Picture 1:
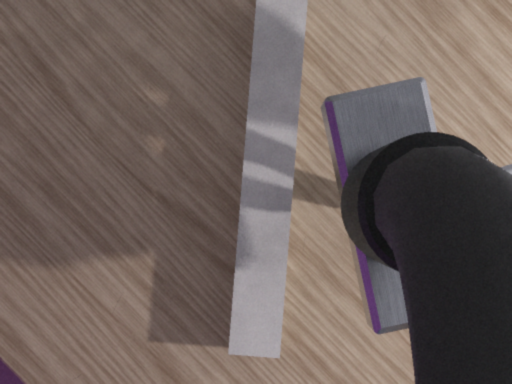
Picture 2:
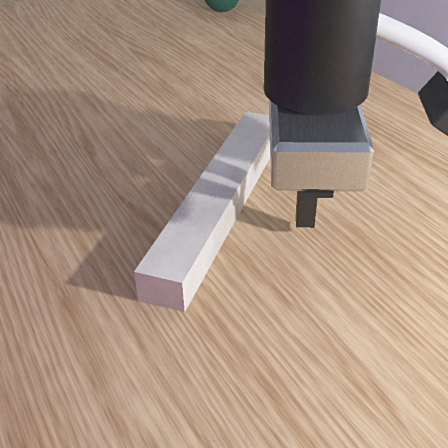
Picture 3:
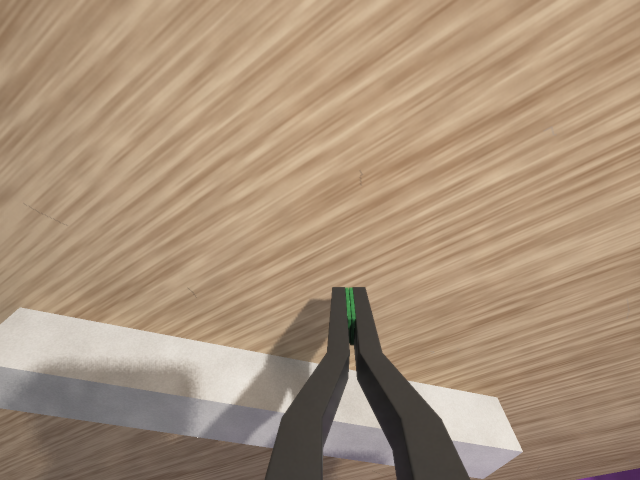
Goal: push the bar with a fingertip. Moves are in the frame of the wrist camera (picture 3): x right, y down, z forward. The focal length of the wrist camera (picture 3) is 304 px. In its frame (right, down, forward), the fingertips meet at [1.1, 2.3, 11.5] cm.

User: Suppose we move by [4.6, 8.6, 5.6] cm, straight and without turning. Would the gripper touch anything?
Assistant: Yes.
